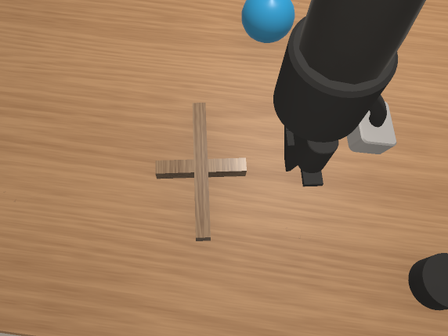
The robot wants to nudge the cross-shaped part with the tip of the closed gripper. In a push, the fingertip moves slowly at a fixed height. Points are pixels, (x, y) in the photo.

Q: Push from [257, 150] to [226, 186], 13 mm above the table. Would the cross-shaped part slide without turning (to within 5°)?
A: No
